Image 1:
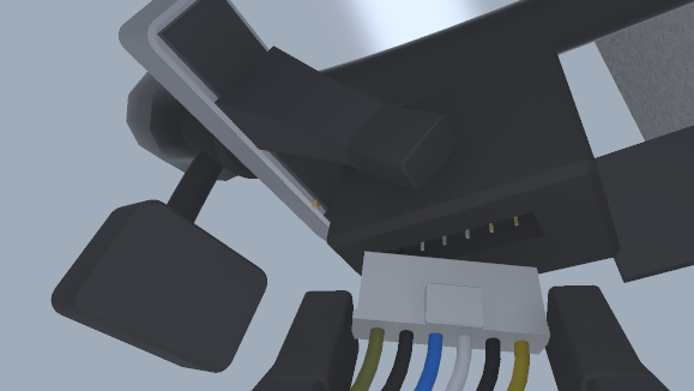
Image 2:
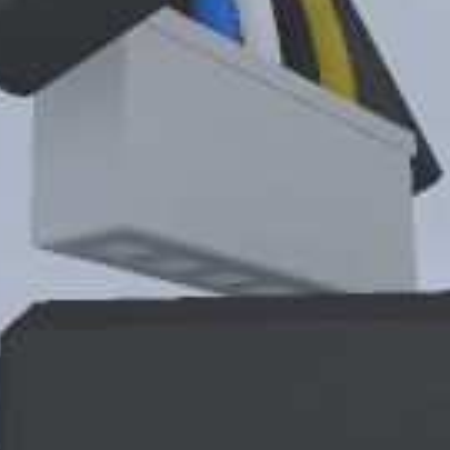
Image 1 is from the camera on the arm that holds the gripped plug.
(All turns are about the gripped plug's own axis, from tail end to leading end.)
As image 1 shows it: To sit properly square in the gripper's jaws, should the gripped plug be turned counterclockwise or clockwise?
Counterclockwise
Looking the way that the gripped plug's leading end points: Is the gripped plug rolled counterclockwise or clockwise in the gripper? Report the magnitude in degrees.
11° clockwise
